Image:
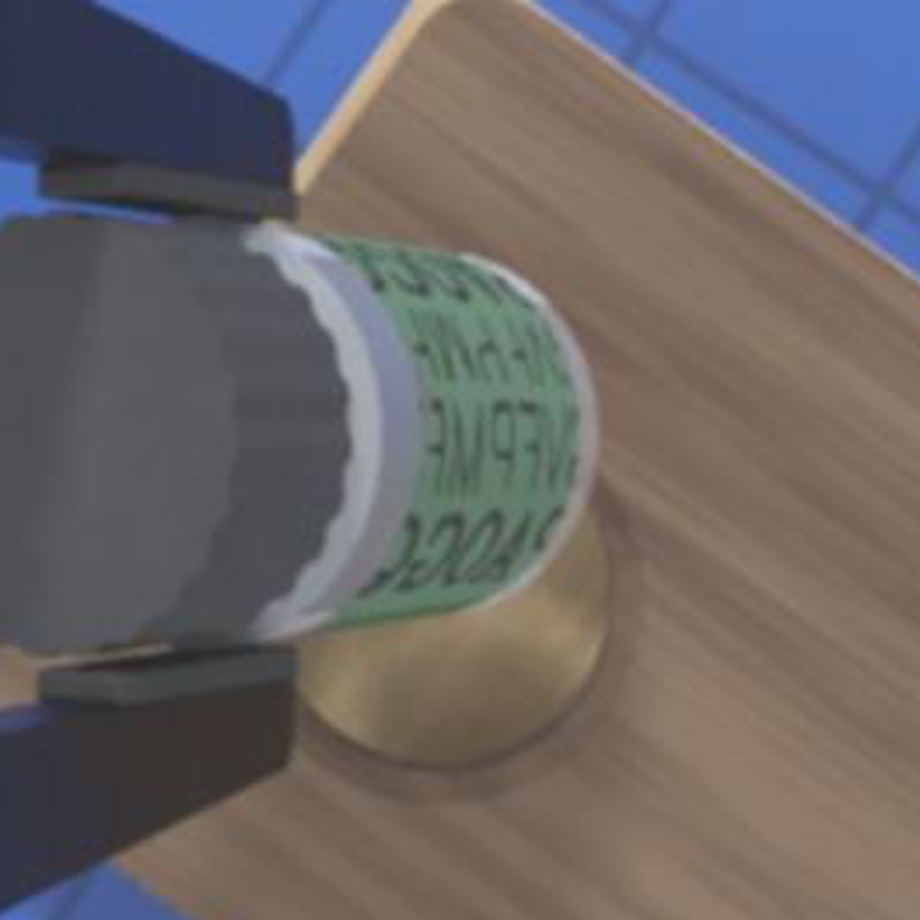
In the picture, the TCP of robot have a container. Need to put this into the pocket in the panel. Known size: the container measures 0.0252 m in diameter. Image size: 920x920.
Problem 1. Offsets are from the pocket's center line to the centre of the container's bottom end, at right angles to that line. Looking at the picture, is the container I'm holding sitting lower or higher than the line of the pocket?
higher

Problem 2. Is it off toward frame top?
Yes

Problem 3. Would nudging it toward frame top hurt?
Yes

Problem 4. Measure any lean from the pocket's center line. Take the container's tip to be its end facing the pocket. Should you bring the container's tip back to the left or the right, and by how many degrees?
The left, 29°
